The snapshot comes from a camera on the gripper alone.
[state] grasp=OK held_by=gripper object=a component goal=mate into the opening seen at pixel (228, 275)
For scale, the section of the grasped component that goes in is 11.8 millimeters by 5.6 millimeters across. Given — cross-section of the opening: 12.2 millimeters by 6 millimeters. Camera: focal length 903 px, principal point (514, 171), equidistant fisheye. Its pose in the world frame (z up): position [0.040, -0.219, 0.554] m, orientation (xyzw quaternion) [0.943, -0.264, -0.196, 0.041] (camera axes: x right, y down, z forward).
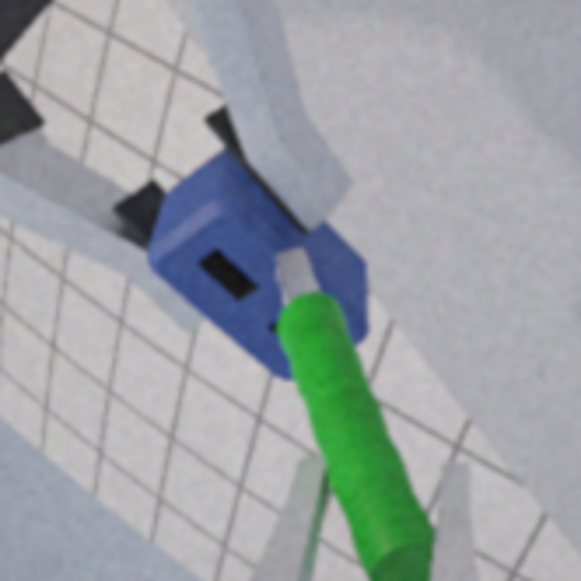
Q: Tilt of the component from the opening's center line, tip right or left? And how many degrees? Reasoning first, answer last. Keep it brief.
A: Tip at (292, 273)
50 mm back along its center line: (374, 490)
If it were straight, that would be at (279, 484)
The difference has a component of 96.5 px right
At about 6.81 px/mm, that's 96.5 / 6.81 = 14.2 mm
Its back end leans asin(14.2 / 50) = 16° that way, so its tip points left
So: left, 16°
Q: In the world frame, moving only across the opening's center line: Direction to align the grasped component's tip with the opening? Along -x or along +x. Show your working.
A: Move right ≈ -12.0 mm, along [0.57, -0.61, -0.55]
Move to the far side ≈ 4.2 mm, along [-0.79, -0.58, -0.19]
x: -12.0 × 0.57 + 4.2 × -0.79 = -10.2 mm
So: -x
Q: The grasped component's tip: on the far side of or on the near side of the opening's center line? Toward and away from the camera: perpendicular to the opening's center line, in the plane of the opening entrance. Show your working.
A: Tip at (292, 273), opening at (228, 275)
Gap along the axis ≈ 2.0 mm
Pushed straight in, it lands at (293, 266)
Its miss has a component of 17.6 px to the near side
Scale that way ≈ 4.2 px/mm
Offset = 17.6 / 4.2 = 4.2 mm
So: near side
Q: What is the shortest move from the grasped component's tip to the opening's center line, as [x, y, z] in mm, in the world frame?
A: [-10.2, 4.9, 5.7]
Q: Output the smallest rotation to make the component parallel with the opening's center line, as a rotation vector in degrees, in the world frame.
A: [-14, -8, -2]
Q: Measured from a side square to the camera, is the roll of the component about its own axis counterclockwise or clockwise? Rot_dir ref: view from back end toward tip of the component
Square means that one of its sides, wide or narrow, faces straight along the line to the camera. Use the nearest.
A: clockwise
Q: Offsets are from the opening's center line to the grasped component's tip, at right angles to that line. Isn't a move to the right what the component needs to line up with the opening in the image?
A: No
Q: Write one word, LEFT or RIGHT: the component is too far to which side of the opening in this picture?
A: RIGHT
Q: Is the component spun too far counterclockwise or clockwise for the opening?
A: Clockwise
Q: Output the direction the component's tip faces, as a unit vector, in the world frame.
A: [-0.32, 0.72, -0.62]
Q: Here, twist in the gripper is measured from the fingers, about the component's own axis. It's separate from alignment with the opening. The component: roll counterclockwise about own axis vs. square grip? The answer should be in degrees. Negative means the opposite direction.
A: -2
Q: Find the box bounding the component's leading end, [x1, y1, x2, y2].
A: [274, 247, 309, 297]
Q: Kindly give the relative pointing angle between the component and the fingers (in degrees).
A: 26°
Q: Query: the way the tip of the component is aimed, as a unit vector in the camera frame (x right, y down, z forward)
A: [-0.40, -0.57, 0.71]
